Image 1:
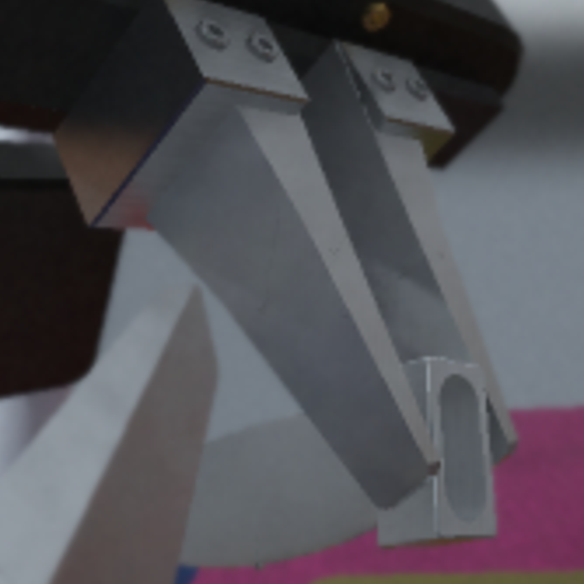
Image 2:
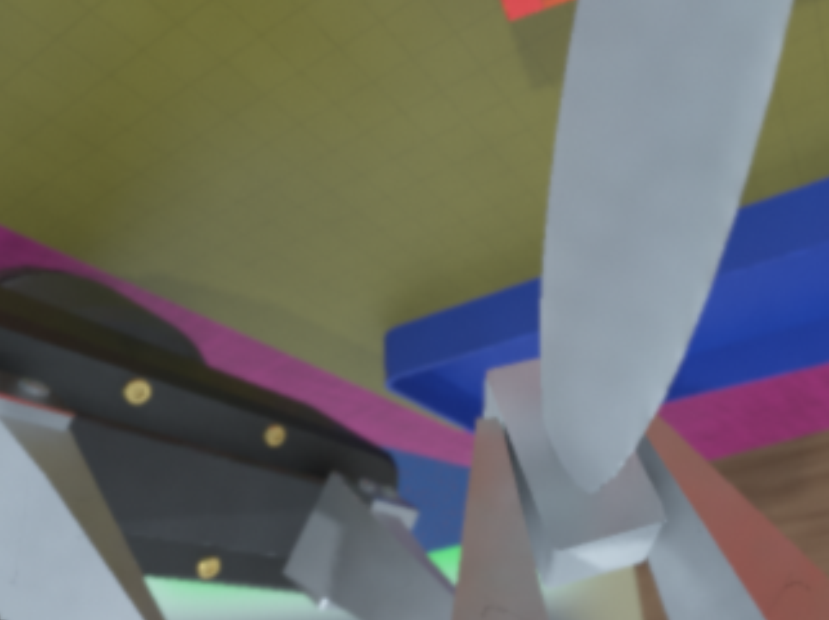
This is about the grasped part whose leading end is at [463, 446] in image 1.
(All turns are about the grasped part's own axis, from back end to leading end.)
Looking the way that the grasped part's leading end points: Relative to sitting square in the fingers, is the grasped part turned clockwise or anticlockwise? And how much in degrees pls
anticlockwise, 12 degrees

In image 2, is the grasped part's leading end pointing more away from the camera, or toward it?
away
